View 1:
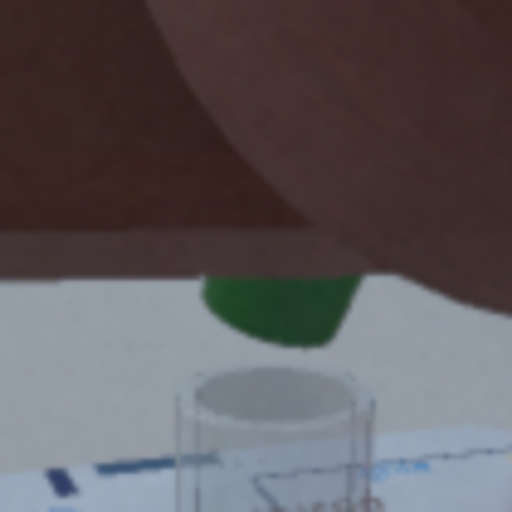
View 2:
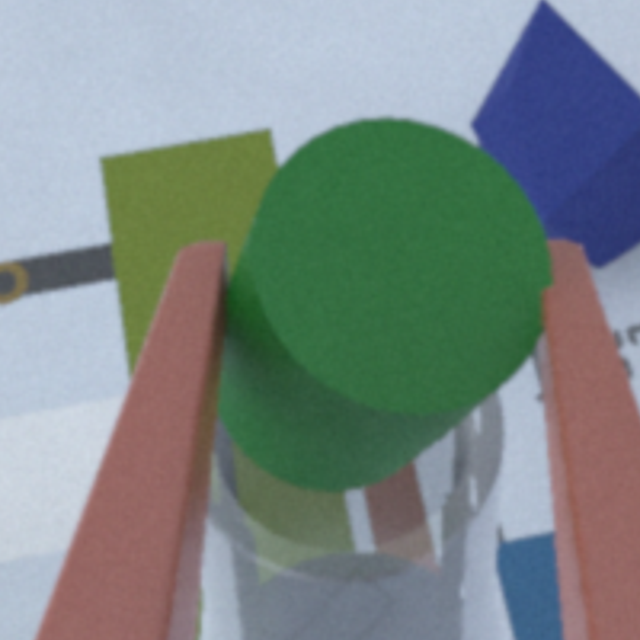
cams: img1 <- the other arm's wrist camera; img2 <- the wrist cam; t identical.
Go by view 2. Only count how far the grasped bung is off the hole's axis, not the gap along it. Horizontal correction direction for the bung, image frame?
right

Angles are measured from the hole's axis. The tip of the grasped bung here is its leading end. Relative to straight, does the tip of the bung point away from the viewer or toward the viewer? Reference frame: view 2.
away

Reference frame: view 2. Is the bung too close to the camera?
Yes.

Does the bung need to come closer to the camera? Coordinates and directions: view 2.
No.

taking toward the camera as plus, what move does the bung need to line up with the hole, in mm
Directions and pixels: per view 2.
-2.0 mm

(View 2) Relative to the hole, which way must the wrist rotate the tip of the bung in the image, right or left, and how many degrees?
Right, 14.7 degrees

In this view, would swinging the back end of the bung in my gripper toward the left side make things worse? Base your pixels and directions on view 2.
No
